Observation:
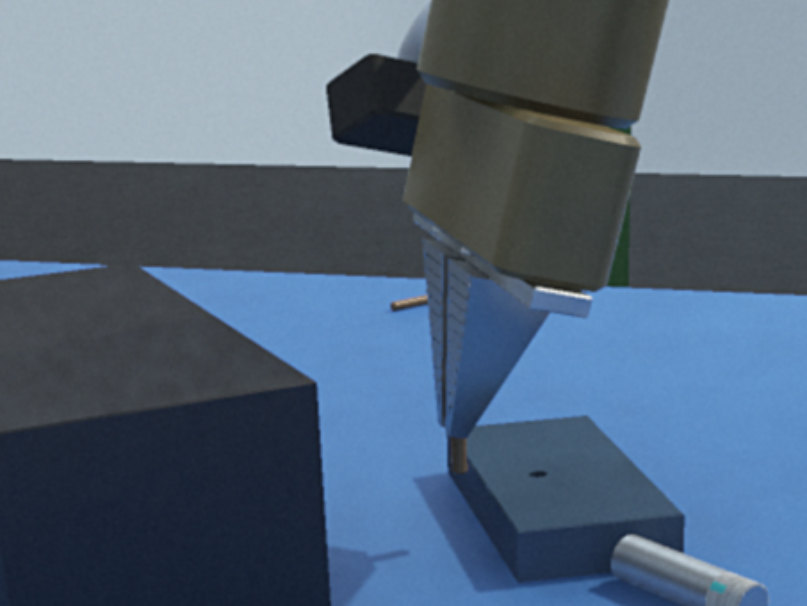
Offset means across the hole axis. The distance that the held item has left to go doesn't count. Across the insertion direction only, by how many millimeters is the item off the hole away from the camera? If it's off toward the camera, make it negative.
-15.5 mm

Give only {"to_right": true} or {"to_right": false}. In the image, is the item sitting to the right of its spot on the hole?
{"to_right": false}
